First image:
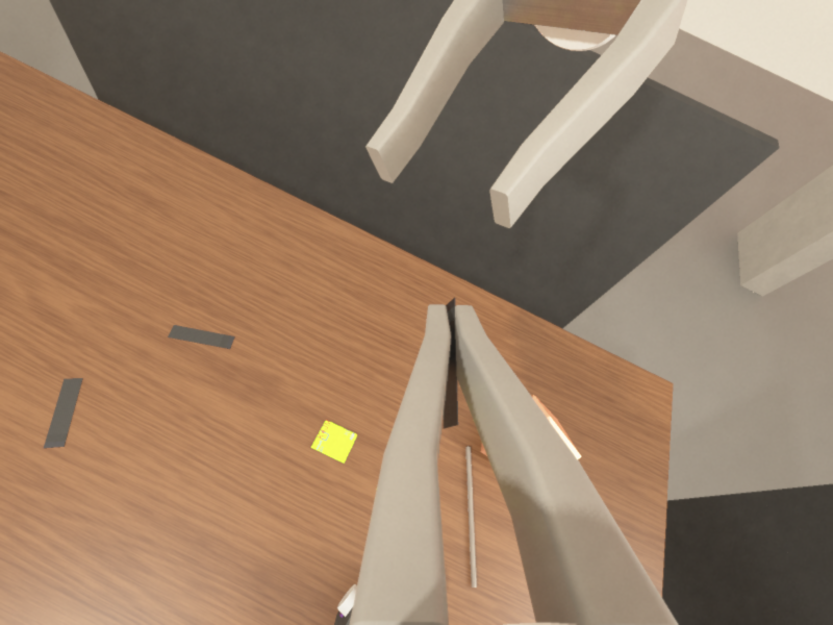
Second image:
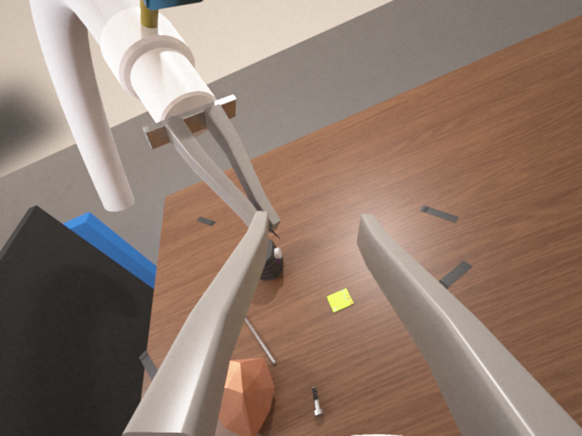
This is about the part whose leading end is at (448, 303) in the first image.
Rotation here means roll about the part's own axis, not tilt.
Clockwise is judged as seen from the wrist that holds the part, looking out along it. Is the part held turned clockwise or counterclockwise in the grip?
Clockwise

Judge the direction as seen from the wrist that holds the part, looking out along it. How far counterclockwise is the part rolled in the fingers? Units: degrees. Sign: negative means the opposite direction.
-20

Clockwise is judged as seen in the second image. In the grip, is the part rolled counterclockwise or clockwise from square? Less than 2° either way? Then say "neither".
Counterclockwise
